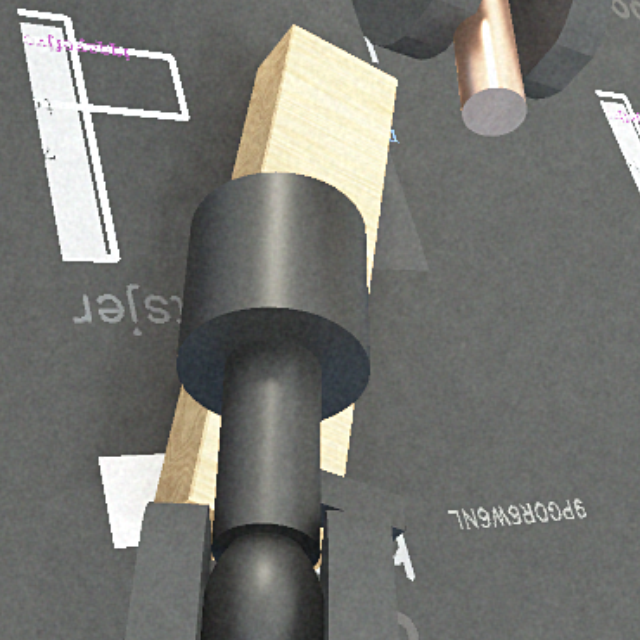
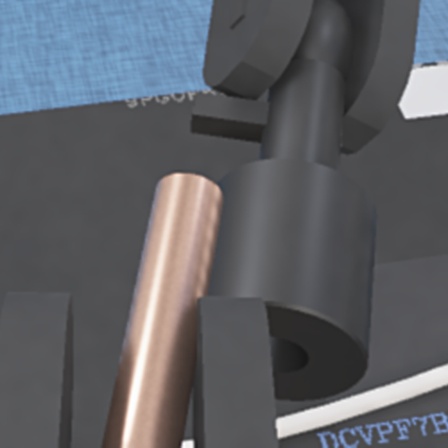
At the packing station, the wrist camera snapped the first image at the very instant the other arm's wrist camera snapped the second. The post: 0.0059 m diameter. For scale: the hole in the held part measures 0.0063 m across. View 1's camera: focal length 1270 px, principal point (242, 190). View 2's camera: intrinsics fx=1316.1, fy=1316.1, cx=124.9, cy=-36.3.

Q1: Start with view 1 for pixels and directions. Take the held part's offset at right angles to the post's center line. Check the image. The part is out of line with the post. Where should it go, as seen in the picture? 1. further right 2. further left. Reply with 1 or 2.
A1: 1
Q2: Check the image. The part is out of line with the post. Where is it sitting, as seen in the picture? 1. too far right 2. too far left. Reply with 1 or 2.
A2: 2
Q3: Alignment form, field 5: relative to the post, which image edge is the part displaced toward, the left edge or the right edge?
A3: Left edge
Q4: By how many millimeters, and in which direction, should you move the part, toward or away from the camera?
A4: 14.6 mm toward the camera
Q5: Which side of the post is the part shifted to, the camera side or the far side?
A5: The far side, 14.6 mm.
